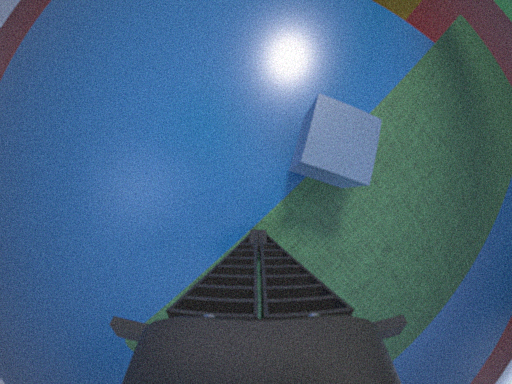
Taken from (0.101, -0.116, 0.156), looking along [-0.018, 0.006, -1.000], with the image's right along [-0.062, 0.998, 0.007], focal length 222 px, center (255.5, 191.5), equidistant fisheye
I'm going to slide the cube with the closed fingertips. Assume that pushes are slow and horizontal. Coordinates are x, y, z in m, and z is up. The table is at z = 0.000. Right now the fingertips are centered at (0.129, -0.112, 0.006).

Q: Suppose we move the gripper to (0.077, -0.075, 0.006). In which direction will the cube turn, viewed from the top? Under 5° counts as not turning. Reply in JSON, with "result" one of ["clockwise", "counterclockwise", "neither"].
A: {"result": "neither"}
